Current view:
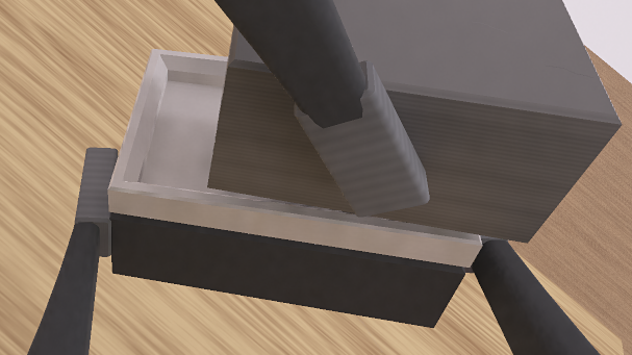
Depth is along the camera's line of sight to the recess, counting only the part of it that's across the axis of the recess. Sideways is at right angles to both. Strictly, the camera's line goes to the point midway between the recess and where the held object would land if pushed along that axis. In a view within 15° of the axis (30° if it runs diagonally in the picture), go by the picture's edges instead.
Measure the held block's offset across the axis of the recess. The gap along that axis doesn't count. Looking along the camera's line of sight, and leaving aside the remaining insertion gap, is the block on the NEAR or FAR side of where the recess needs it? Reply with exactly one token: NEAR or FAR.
NEAR
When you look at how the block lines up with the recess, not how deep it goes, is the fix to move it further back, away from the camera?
Yes
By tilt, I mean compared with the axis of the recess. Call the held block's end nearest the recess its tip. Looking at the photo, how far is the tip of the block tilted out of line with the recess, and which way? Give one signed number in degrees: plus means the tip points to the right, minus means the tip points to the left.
-3°
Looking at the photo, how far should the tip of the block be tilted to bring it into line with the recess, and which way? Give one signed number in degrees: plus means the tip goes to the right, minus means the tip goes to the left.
3°
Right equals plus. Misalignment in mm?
10.6 mm
